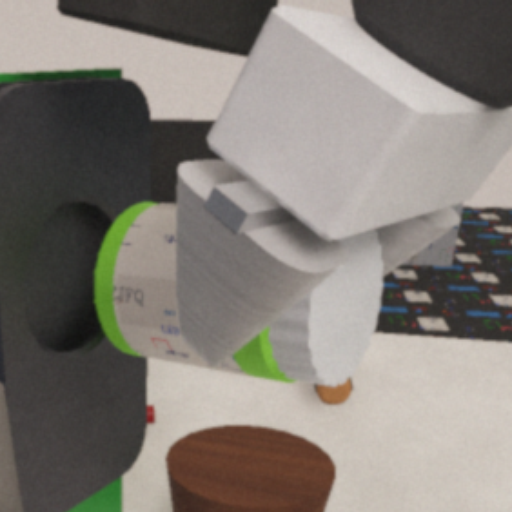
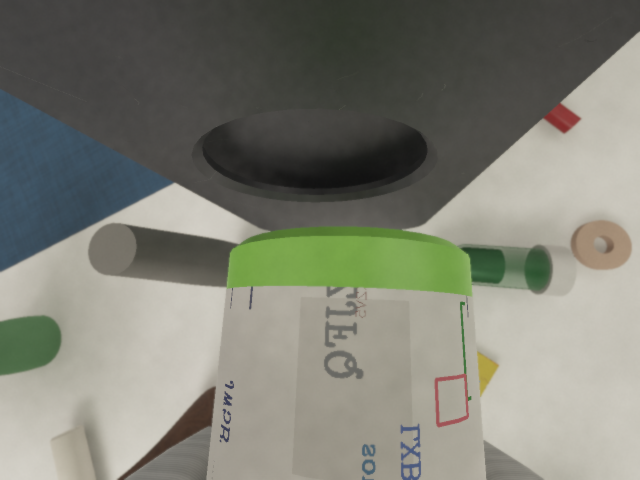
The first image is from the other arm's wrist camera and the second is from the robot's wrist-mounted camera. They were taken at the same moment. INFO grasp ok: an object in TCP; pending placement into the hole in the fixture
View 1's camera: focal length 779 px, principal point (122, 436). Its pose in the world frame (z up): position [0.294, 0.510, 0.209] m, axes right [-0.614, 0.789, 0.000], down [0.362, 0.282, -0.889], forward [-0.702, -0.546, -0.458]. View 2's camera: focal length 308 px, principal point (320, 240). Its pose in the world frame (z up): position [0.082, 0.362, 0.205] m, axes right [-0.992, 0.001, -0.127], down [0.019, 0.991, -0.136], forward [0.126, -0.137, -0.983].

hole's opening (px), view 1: (80, 280)
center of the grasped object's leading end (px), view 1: (139, 279)
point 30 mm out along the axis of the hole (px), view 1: (150, 295)
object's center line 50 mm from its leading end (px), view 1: (269, 294)
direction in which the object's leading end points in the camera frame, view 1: [-0.77, -0.21, 0.60]
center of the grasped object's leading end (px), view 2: (346, 253)
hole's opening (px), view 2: (315, 172)
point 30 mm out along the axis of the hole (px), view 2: (315, 296)
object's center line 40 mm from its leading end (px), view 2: (342, 452)
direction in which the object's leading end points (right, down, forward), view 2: [0.04, -0.97, 0.22]
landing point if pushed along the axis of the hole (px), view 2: (345, 168)
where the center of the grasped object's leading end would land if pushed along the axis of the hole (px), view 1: (93, 270)

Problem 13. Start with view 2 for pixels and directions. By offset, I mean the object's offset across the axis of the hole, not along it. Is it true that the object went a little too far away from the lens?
No

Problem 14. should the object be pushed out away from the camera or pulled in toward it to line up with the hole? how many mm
pushed out away from the camera, 3 mm

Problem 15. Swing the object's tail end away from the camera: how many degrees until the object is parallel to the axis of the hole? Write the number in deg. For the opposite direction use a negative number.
5.2

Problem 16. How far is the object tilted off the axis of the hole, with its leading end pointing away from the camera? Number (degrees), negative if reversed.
5.2

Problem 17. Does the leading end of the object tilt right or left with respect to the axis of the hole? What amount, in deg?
right, 2.0°

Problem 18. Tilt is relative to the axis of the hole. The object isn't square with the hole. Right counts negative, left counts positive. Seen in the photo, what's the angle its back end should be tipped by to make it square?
-2.0°

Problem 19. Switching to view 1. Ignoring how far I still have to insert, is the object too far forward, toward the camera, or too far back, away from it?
It's too far back.
